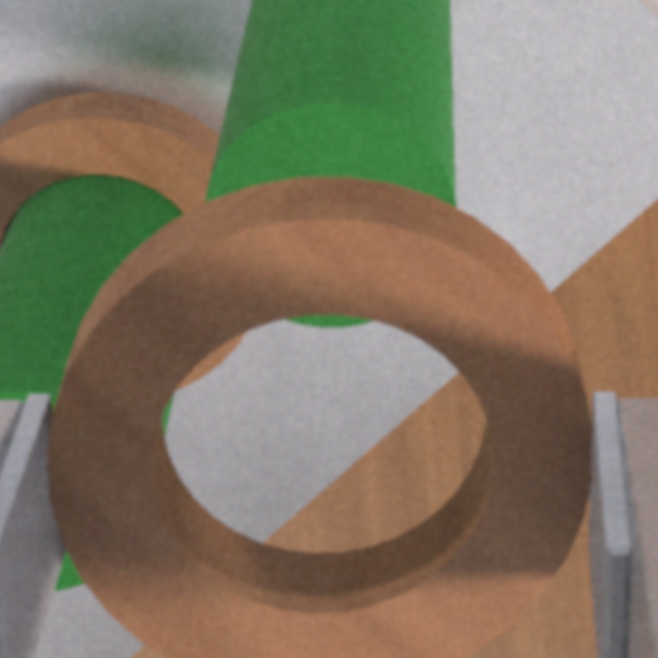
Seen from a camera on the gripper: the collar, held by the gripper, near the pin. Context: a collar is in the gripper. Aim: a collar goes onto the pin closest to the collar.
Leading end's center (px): [325, 413]
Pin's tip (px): [330, 218]
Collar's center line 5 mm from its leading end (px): [324, 448]
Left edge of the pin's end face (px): [204, 207]
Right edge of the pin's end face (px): [455, 228]
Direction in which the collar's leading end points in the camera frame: [-0.08, -0.29, 0.95]
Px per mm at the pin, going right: 10.4
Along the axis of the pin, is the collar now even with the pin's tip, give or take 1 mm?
No
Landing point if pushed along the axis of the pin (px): [345, 193]
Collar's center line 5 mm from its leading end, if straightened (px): [322, 451]
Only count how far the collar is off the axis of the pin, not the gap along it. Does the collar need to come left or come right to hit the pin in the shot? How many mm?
Left, 1.1 mm
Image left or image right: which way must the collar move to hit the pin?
Image left
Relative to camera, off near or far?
Near
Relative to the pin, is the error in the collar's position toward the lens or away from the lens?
Toward the lens
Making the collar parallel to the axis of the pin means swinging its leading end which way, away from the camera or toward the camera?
Toward
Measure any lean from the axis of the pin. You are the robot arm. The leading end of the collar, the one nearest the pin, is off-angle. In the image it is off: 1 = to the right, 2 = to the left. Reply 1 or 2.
2
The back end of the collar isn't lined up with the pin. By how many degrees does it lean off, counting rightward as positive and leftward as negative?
+2°
